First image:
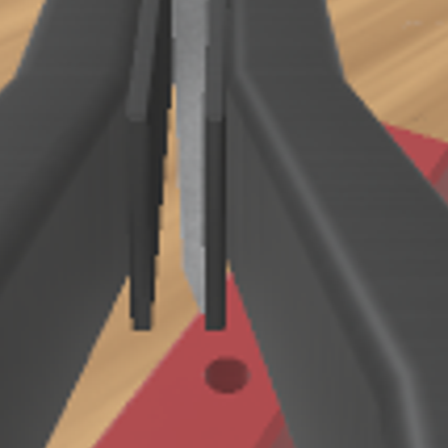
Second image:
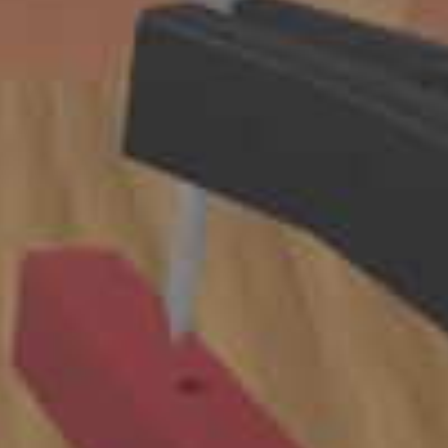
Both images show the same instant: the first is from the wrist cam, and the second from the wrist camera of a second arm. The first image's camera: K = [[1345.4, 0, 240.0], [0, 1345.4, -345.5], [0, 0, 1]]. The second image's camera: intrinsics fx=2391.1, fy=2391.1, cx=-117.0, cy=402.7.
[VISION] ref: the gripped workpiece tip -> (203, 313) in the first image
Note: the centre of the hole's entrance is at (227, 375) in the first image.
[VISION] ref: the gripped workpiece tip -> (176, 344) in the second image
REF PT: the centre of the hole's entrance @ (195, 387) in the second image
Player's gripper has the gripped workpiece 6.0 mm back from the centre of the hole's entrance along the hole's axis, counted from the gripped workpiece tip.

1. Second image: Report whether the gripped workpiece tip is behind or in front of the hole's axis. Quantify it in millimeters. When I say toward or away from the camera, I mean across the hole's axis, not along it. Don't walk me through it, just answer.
in front, 1 mm
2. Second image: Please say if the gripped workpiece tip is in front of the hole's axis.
yes
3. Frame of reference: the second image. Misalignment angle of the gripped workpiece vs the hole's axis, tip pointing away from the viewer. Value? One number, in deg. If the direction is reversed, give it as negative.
1
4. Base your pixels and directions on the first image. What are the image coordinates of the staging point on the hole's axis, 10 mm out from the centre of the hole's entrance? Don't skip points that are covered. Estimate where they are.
(226, 294)
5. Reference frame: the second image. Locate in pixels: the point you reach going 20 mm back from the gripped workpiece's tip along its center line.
(193, 201)
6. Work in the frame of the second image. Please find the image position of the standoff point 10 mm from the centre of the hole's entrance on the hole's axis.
(204, 317)
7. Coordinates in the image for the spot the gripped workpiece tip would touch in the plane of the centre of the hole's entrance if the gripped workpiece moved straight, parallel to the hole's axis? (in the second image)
(170, 386)
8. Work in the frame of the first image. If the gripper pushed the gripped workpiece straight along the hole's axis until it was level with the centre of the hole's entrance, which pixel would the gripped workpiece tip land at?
(203, 360)
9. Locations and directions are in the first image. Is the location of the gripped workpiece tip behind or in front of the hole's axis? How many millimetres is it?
behind, 2 mm
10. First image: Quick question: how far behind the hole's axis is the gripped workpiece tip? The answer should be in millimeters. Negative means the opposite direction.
2
